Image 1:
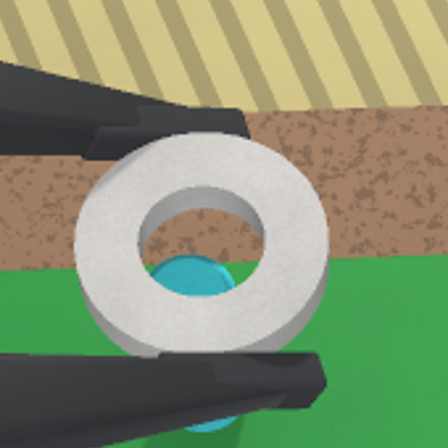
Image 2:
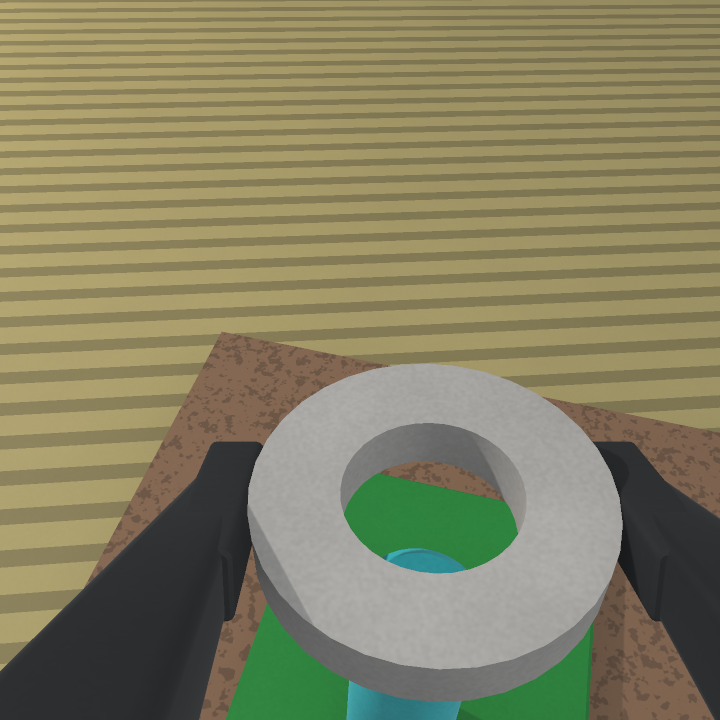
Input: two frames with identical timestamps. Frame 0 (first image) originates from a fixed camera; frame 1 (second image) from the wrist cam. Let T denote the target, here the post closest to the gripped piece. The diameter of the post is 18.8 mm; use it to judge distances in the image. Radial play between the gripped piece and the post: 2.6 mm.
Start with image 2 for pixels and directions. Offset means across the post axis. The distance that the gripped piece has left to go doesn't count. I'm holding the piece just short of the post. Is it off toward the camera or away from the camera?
It's off away from the camera.
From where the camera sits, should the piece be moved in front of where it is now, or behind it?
in front
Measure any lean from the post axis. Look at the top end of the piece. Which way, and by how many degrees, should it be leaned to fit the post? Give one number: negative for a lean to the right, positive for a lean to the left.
-2°
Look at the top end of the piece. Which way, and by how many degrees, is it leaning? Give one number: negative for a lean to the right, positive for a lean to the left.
+2°
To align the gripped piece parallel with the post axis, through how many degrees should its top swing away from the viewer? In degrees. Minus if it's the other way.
-1
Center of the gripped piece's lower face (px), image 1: (203, 262)
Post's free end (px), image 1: (187, 292)
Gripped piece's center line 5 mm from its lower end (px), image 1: (202, 249)
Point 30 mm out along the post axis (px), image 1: (175, 220)
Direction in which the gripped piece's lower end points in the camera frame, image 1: [-0.01, 0.45, 0.89]
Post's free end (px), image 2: (421, 598)
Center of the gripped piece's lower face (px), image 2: (429, 530)
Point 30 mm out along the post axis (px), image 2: (444, 468)
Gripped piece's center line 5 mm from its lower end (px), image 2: (431, 508)
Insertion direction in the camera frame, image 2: [-0.04, 0.70, 0.71]
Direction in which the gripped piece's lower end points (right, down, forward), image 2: [0.00, 0.72, 0.69]
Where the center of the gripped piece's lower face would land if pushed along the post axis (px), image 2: (421, 573)
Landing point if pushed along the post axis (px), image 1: (207, 288)
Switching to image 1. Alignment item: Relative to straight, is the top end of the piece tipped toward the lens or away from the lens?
The top end is tipped 2° away from the lens.
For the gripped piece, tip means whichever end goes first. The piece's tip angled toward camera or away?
toward
